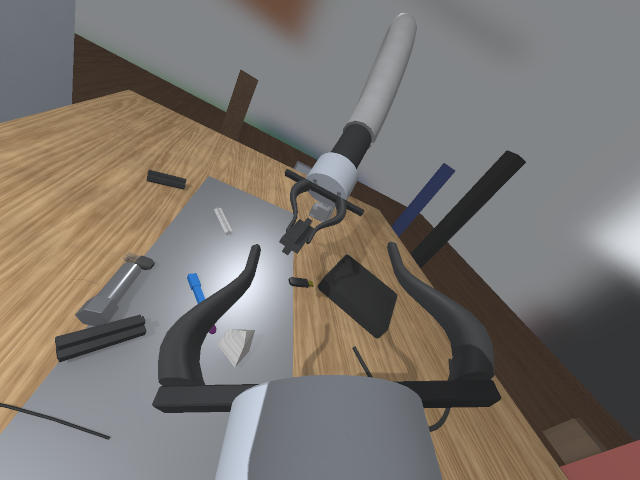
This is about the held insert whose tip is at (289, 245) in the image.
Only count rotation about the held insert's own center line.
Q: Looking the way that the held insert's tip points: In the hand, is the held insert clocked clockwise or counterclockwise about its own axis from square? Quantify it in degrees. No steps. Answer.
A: 5 degrees counterclockwise
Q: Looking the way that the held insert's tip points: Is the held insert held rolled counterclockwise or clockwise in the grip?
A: Counterclockwise
